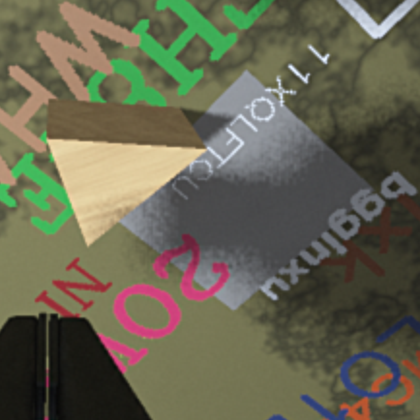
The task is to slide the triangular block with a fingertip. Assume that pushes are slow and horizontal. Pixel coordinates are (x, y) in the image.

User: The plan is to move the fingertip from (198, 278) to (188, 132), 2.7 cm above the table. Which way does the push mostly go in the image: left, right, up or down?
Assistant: up

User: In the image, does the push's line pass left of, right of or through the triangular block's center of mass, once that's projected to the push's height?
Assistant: Right of it

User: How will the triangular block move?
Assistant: It slides, and turns counterclockwise by about 30° (seen from above).
